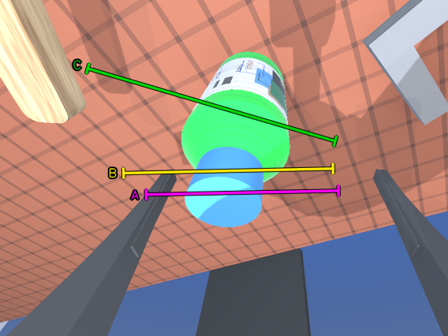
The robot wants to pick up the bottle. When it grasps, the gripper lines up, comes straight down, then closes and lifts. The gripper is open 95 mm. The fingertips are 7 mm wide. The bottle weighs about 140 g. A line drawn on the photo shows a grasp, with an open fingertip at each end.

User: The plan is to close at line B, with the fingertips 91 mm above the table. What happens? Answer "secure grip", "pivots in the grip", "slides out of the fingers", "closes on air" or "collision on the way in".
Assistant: secure grip
